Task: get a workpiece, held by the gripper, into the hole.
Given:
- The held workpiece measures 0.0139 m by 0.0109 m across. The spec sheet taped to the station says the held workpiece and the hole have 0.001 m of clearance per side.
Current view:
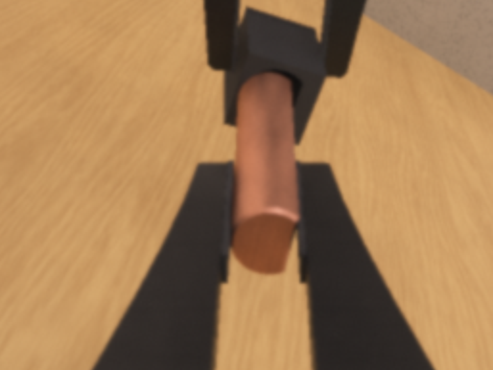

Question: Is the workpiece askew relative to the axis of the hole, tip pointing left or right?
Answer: right
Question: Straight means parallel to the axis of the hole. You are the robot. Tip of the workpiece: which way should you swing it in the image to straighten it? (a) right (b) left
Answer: b
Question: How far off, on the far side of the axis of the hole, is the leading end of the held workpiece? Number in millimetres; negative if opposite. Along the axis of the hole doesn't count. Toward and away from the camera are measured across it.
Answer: -1
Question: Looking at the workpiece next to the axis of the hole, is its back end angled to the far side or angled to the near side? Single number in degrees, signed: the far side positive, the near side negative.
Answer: -2
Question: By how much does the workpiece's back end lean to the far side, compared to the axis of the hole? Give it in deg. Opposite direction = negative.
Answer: -2
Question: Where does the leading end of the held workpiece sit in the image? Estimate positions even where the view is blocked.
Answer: (268, 99)
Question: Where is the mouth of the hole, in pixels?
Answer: (274, 100)
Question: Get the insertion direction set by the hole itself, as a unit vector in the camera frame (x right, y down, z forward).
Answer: [-0.06, -0.49, 0.87]
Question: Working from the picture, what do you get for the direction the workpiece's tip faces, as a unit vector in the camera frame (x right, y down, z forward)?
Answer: [-0.02, -0.47, 0.88]
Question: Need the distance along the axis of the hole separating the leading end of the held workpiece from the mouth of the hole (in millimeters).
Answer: 1 mm
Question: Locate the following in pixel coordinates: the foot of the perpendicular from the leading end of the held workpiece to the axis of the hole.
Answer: (274, 102)
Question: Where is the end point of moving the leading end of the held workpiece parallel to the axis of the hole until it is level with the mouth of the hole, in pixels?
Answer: (268, 98)
